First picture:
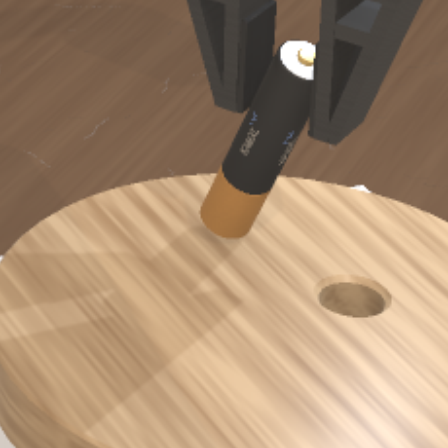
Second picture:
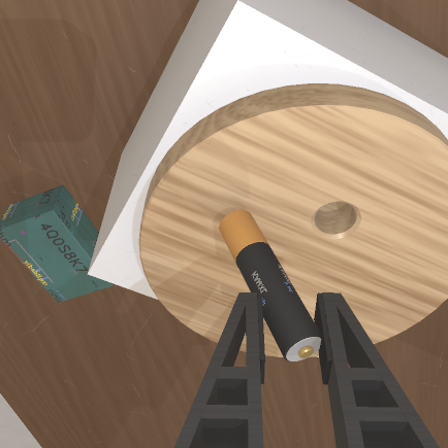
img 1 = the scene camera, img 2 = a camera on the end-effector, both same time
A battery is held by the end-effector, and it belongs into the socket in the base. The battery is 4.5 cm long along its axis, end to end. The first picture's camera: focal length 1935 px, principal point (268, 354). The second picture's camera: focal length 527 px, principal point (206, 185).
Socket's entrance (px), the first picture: (352, 295)
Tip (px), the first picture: (225, 219)
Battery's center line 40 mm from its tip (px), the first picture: (297, 75)
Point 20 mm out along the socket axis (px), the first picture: (366, 202)
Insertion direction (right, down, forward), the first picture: [-0.10, 0.83, 0.56]
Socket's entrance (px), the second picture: (336, 220)
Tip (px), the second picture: (235, 222)
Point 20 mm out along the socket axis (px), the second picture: (348, 268)
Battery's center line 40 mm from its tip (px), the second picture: (296, 335)
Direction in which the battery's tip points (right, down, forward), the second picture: [-0.34, -0.64, 0.69]
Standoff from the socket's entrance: 3.6 mm
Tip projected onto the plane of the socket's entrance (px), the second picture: (234, 214)
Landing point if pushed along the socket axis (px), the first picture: (223, 235)

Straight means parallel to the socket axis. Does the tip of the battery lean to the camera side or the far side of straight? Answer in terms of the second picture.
It leans to the camera side, by 11°.

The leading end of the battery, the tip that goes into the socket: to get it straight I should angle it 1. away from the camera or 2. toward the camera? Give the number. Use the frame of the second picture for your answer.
1

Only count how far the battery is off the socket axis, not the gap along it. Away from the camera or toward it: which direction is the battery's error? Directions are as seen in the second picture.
Toward the camera.

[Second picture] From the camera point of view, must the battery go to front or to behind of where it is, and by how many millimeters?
To behind, 8.0 mm

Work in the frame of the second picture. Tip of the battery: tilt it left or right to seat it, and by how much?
Right by 19°
